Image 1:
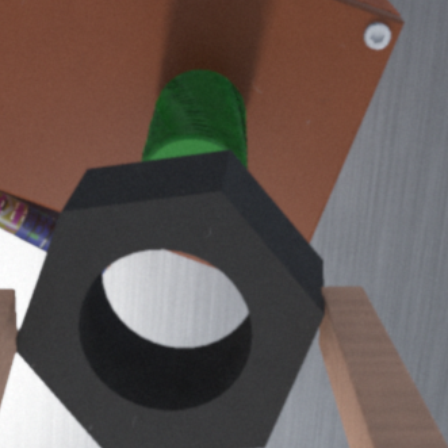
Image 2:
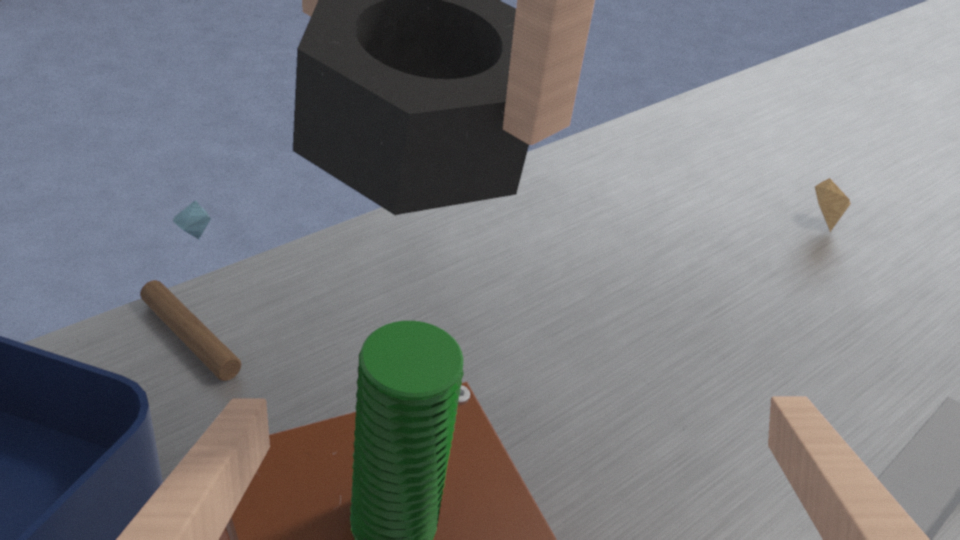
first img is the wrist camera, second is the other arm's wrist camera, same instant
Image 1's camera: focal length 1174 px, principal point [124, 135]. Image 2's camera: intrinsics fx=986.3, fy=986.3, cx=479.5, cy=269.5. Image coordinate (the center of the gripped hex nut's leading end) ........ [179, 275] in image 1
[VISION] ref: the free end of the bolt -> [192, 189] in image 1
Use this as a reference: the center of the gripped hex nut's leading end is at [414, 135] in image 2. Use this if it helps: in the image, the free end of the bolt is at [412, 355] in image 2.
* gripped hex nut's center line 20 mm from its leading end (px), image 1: [164, 330]
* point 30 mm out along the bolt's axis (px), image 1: [186, 240]
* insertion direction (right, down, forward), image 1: [0.09, -0.26, 0.96]
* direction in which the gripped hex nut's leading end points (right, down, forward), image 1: [0.15, -0.27, 0.95]
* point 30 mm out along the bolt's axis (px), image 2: [423, 254]
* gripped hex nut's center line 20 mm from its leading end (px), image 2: [429, 38]
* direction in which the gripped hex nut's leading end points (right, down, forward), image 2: [-0.17, 0.70, 0.69]
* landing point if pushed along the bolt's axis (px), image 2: [392, 367]
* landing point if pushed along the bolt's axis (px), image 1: [192, 163]

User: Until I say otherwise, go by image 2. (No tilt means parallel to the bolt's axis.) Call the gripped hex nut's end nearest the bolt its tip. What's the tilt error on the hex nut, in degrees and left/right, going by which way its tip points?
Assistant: 2.8° left

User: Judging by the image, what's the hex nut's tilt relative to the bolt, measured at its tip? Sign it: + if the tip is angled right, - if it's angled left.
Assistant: -2.8°

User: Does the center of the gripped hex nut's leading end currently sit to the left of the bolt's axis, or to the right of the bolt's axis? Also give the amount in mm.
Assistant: left, 4.0 mm

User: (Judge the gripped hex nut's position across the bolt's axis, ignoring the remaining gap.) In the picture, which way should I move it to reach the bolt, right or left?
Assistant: right

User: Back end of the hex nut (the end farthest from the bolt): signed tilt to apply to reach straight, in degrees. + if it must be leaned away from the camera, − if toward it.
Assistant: 2.3°

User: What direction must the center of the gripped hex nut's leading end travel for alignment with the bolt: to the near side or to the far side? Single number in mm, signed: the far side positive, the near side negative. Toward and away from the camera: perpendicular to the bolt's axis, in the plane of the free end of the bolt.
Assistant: +4.1

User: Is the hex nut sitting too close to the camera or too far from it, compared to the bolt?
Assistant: Too close
